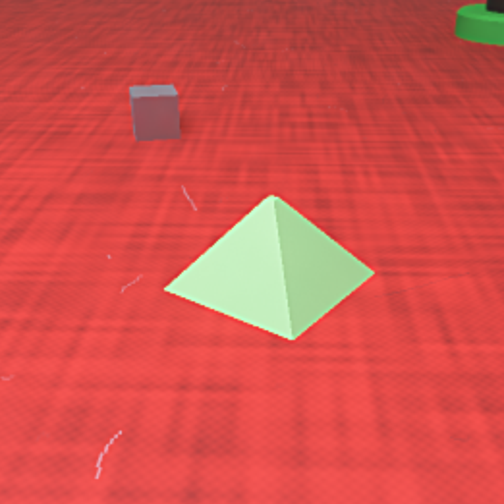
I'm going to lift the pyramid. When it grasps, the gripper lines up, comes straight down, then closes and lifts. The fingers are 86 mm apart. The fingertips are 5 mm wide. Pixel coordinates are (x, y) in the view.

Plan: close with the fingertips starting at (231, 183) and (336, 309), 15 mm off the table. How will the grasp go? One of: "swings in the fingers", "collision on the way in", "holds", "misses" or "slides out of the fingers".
slides out of the fingers
